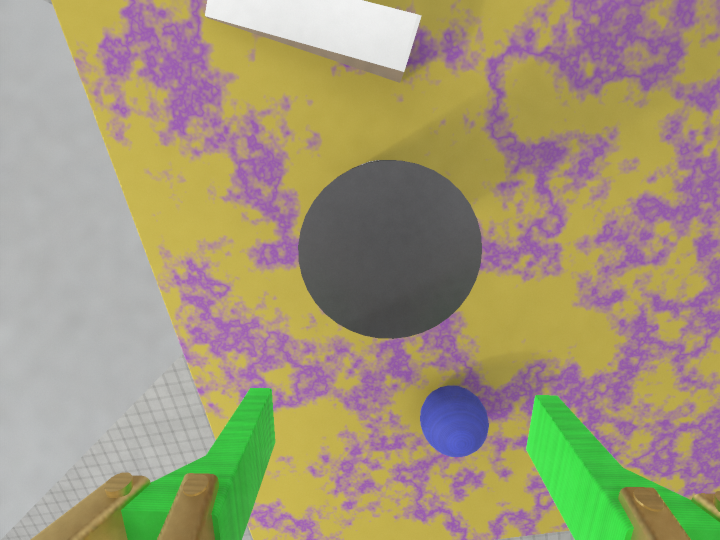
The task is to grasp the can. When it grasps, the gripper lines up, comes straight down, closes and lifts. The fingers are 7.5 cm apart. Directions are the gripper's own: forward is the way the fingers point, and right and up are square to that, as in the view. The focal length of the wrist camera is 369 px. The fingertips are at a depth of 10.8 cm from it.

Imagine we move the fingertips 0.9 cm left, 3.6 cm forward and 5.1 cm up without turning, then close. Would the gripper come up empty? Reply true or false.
false

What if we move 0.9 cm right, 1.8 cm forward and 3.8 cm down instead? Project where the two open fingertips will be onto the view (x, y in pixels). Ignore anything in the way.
(315, 473) and (520, 479)

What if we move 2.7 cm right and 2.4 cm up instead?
(367, 345) and (645, 351)
